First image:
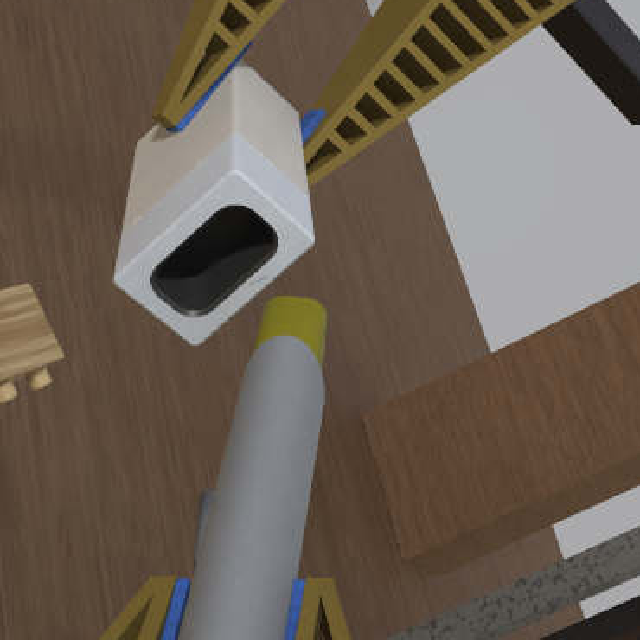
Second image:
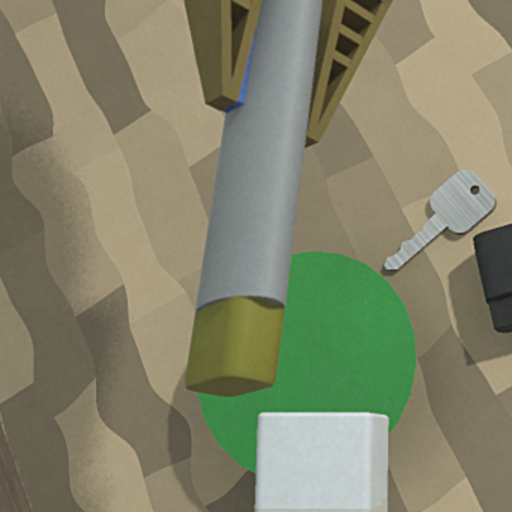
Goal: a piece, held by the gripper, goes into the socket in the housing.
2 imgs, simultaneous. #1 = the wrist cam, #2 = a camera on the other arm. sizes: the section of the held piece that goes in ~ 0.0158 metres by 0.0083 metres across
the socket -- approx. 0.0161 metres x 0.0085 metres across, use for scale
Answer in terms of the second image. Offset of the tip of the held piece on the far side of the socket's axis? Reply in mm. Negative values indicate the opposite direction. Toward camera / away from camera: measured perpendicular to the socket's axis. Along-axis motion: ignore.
3.2

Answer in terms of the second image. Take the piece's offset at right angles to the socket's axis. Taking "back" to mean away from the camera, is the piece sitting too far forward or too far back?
too far back

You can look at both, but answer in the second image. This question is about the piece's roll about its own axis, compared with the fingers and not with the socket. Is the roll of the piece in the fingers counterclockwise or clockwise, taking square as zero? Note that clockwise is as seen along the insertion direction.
clockwise

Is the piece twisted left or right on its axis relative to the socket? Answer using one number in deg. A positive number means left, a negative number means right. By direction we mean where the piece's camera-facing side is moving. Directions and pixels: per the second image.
-42

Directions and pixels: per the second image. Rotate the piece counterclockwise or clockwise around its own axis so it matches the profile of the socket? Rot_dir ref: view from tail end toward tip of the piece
clockwise

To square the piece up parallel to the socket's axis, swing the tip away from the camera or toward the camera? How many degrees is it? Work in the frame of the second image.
away, 9 degrees

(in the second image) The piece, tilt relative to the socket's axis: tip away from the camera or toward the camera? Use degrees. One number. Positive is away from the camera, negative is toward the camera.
-9

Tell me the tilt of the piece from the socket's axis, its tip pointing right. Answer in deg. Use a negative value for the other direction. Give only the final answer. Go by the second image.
-5

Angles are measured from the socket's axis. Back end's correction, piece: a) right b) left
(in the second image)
b

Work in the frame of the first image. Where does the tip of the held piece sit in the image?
[293, 343]

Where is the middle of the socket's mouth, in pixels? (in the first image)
[214, 261]

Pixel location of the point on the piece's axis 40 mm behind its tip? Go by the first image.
[246, 575]

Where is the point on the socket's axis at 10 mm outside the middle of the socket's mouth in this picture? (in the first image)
[213, 300]

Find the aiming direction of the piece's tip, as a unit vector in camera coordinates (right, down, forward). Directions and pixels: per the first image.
[0.00, -0.48, 0.88]

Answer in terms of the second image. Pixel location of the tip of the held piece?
[228, 386]

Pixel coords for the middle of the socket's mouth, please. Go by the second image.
[328, 414]

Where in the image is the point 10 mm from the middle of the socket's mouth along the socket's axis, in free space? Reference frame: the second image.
[329, 343]

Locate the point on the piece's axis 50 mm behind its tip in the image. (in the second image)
[270, 79]

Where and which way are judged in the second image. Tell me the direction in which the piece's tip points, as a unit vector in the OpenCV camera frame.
[-0.05, 0.95, -0.31]

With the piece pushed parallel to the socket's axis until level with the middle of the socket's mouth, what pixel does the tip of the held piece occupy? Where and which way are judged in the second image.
[227, 414]

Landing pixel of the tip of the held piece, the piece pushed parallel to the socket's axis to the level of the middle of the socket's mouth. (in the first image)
[292, 328]

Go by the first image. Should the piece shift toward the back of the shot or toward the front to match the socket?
Toward the front

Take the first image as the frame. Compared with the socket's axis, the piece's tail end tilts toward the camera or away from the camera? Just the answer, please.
away

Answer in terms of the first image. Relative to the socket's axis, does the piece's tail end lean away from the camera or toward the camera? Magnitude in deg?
away, 5 degrees
